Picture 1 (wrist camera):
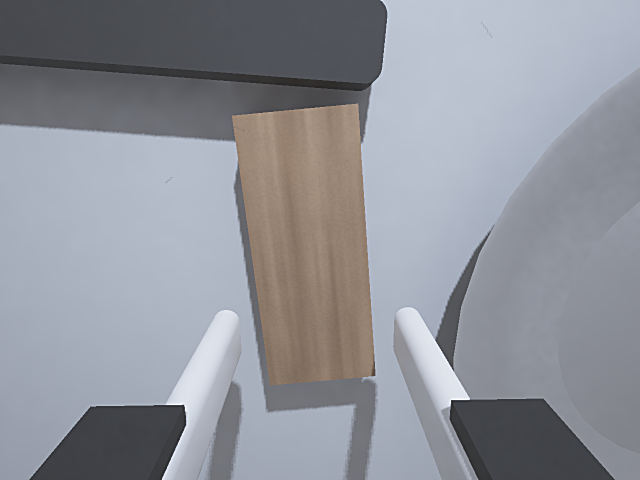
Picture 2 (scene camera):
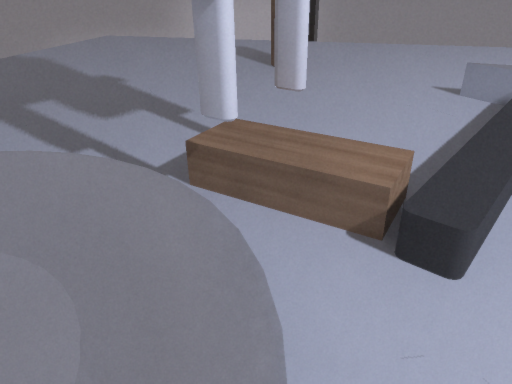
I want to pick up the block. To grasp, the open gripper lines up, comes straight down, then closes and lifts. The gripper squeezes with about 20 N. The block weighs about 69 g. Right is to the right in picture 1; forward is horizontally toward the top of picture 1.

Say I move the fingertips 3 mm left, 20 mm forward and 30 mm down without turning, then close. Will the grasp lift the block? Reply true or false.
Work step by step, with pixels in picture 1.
Open fingertips: [244, 251] and [373, 249]
Their height above the table: 15 mm
Way in: clear.
The fingers overlap it by 10 mm from their tips.
Width at the pads: 43 mm
Once gripped, the pads press on it about 5° from head-on.
Weight: about 69 g
Center of mass: [310, 248], 0 mm horizontally from the middle of where it's gripped
The pads can hold that.
Answer: true
